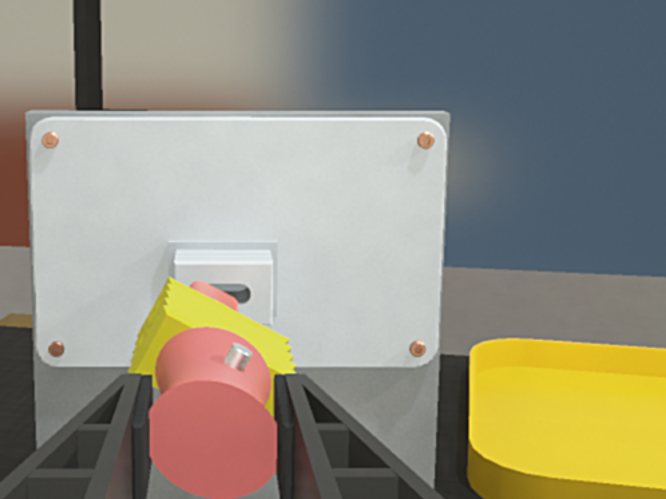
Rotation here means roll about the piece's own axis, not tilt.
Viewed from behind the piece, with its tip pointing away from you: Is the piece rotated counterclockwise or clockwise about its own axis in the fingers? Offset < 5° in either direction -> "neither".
Clockwise
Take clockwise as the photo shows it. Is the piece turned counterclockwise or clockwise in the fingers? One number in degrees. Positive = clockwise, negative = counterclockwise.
28
